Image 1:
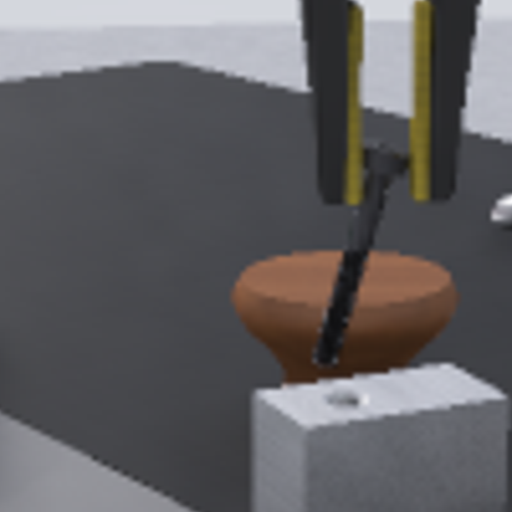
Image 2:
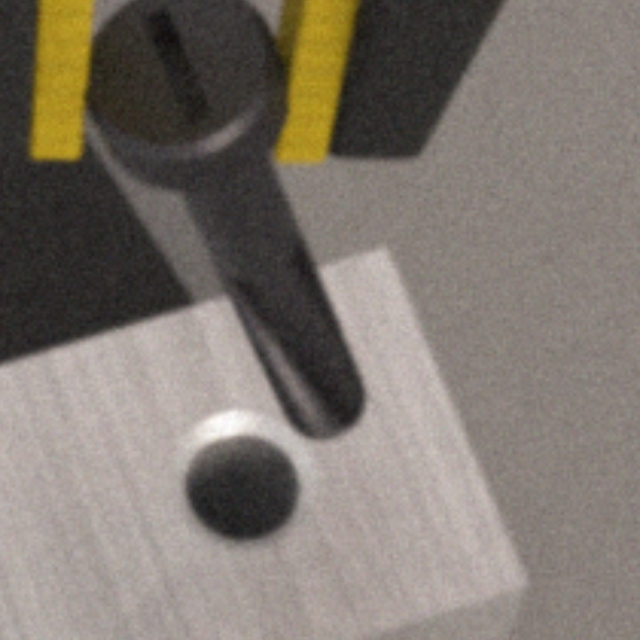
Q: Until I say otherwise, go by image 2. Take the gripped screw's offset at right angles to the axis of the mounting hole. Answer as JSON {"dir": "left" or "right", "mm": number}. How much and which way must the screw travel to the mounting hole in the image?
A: {"dir": "left", "mm": 2.9}
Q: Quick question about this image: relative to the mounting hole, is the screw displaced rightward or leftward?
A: It's displaced rightward.
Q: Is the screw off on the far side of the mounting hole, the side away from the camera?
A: Yes
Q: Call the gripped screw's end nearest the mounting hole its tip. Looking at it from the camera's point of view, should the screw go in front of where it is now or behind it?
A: front
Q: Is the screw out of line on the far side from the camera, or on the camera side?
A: On the far side from the camera, 2.1 mm.
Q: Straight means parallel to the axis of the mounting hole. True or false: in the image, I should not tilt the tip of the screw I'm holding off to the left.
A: False
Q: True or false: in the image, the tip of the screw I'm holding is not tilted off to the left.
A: True
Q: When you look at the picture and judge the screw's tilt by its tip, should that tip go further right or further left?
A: The tip should go further left.
